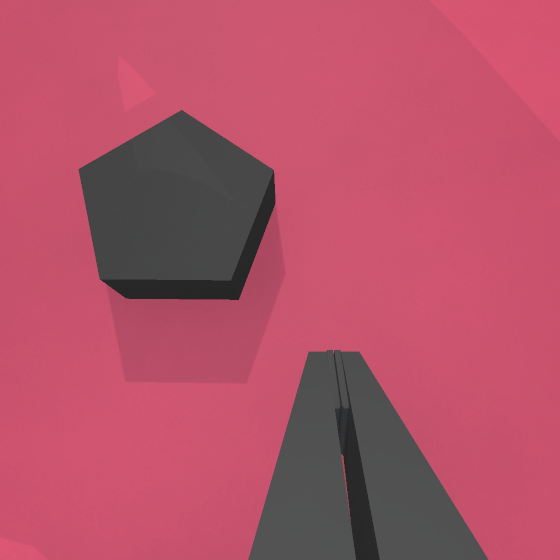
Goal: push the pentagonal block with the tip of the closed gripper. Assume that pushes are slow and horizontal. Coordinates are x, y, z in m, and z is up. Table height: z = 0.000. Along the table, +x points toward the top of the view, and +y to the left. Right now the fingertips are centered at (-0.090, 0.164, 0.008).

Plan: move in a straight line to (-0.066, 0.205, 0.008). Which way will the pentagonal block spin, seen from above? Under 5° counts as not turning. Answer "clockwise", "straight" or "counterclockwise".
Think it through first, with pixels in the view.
The push goes from (331, 373) to (156, 272).
In the view, it goes mostly left.
The center of mass is at (181, 214).
The push's line passes below the center of mass.
Pushing left, below the center of mass, turns it clockwise.
Answer: clockwise
